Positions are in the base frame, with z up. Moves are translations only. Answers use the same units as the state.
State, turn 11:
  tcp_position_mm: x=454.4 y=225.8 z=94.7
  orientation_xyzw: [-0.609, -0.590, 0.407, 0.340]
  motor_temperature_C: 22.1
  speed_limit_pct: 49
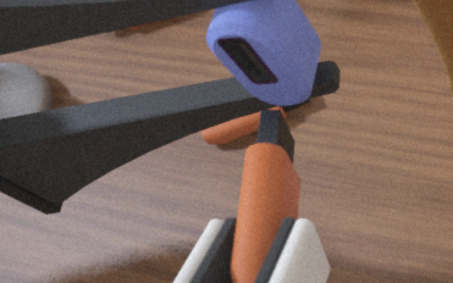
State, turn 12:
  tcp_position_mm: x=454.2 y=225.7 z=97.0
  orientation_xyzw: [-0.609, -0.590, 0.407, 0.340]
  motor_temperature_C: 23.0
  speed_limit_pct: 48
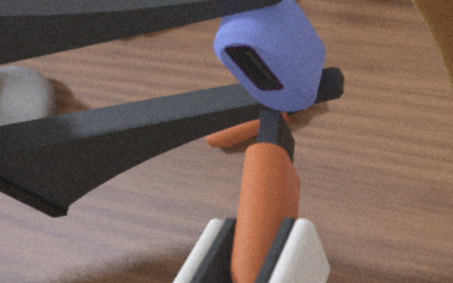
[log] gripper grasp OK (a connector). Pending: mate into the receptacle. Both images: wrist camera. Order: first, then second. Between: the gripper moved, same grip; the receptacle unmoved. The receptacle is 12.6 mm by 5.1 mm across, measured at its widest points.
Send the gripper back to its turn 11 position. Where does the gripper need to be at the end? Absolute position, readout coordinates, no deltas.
x=454.4 y=225.8 z=94.7
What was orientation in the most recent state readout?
[-0.609, -0.590, 0.407, 0.340]
